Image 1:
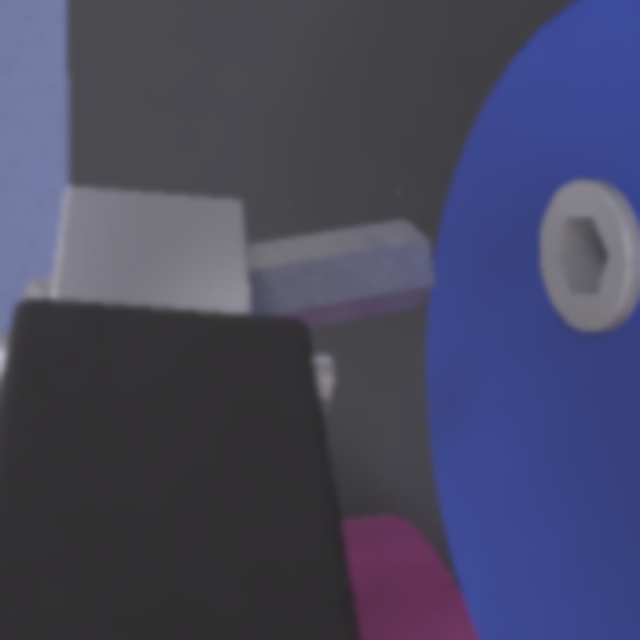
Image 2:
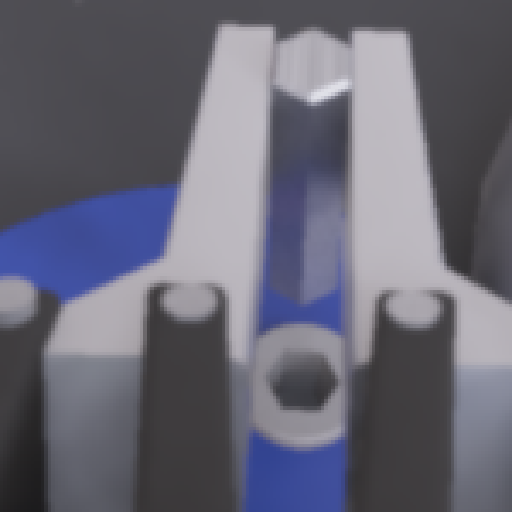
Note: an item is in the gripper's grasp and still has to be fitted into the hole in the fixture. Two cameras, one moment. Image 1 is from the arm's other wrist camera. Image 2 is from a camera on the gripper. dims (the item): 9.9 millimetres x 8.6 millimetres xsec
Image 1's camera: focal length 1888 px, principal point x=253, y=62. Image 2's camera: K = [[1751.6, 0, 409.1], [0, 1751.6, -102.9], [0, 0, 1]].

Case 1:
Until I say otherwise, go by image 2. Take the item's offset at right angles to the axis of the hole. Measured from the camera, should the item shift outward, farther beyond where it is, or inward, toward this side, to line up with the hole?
Inward
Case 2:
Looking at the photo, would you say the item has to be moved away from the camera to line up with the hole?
No
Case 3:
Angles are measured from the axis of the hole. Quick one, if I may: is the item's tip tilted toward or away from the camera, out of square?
Away
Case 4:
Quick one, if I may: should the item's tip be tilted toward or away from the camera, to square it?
Toward
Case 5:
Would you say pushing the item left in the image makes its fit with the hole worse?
Yes
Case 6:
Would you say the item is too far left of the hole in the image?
Yes
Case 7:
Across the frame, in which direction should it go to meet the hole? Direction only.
right
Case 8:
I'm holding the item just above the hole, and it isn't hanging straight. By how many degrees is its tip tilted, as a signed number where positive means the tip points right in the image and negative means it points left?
3.6°
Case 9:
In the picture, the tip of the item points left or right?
right
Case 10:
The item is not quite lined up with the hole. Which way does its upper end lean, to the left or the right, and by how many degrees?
To the left, 3.6°
